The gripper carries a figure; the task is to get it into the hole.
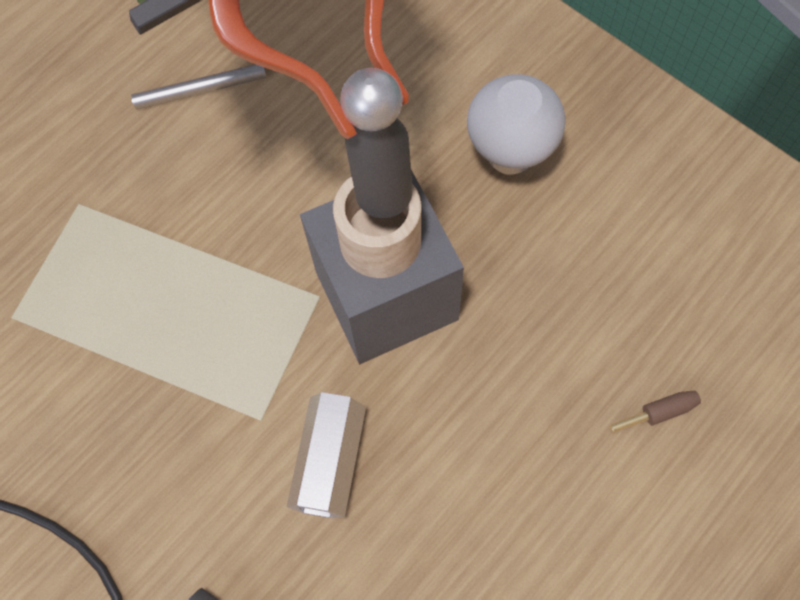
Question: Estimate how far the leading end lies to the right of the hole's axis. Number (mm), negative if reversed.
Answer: +3

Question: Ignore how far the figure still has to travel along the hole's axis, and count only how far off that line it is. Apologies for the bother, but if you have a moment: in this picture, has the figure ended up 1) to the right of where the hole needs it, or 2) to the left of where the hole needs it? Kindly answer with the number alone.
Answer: 1

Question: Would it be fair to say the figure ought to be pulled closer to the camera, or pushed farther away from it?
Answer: pulled

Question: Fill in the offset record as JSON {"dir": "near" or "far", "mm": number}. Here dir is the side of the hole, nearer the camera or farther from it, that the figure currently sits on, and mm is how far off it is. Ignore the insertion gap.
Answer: {"dir": "far", "mm": 5}

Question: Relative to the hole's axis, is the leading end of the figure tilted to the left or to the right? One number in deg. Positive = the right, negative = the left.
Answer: +1.2

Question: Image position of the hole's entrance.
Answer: (376, 206)

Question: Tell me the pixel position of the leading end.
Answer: (383, 192)

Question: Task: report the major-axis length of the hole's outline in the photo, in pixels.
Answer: 65 px

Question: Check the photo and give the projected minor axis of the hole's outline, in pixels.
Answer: 58 px

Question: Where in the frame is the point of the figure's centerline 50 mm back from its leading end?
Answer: (374, 121)

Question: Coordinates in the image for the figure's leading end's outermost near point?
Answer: (386, 217)

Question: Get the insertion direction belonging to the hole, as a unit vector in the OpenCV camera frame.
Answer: [0.03, 0.35, 0.94]

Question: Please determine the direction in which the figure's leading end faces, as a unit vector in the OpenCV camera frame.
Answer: [0.05, 0.37, 0.93]

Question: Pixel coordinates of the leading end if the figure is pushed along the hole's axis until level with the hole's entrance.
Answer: (384, 194)

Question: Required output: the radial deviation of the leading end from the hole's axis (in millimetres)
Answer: 6 mm
